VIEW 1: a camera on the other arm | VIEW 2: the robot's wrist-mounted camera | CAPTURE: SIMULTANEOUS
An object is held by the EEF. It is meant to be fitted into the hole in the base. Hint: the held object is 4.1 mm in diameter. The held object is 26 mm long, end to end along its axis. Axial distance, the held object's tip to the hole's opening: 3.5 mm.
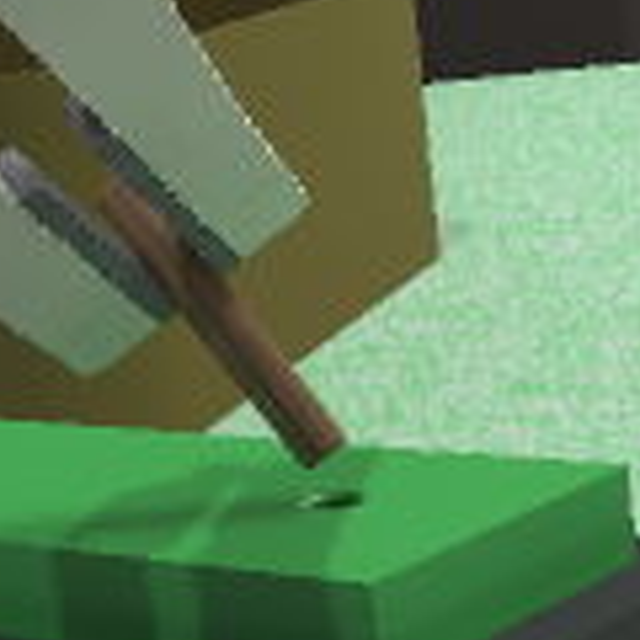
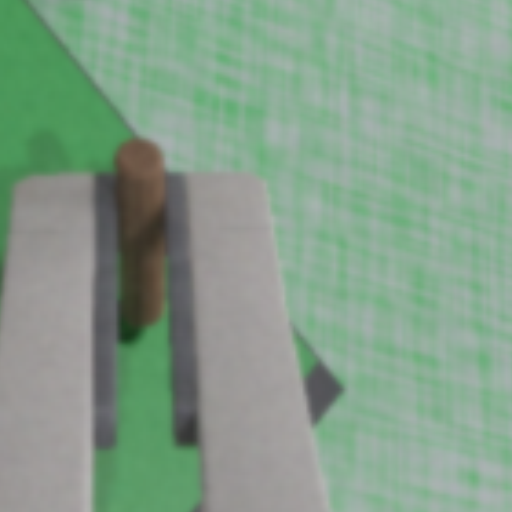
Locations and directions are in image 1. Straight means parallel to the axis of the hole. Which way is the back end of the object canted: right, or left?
It's canted left.
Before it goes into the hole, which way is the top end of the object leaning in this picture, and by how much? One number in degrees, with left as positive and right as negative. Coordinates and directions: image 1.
31°
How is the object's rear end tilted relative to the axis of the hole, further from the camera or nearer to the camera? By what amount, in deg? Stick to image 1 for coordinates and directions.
11° further
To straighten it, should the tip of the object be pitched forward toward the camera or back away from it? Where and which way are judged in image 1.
The tip should be pitched back away from the camera.
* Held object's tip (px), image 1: (328, 456)
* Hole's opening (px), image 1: (333, 500)
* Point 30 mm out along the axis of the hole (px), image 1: (288, 108)
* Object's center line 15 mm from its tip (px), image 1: (205, 299)
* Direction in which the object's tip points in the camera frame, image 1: [0.61, 0.78, 0.10]
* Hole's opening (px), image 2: (123, 320)
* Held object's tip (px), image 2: (142, 310)
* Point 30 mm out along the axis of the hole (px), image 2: (307, 223)
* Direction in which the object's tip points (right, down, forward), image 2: [0.04, 0.62, 0.79]
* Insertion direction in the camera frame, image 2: [-0.49, 0.40, 0.78]
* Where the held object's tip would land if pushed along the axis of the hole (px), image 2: (123, 320)
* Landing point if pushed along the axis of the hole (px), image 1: (333, 500)
